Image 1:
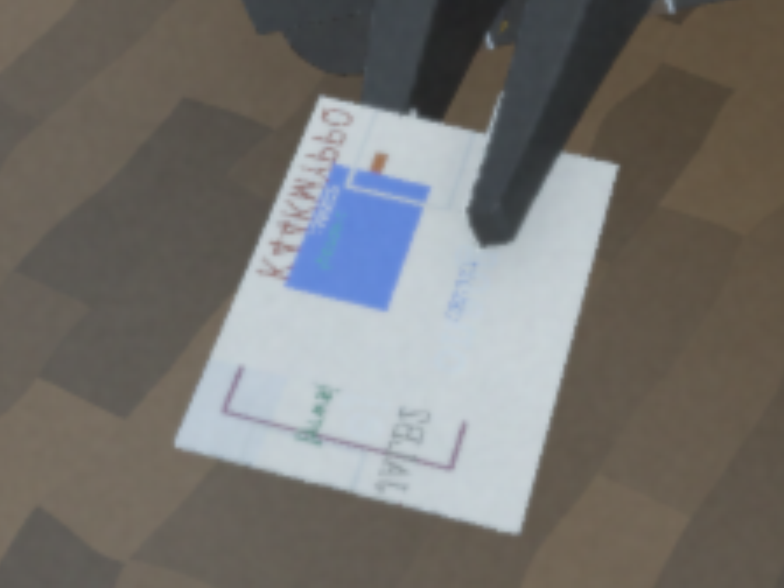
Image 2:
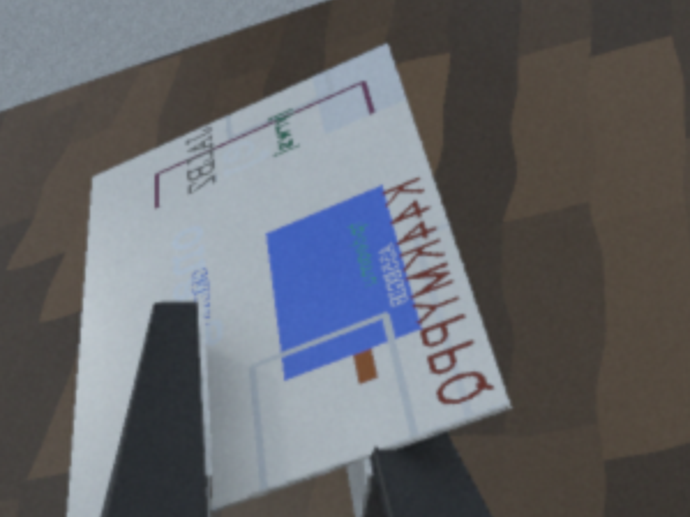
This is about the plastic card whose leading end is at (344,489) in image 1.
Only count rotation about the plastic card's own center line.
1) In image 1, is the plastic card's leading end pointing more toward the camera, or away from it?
toward

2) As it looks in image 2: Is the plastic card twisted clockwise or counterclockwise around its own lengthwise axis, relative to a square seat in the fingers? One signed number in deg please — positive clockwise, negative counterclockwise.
-27
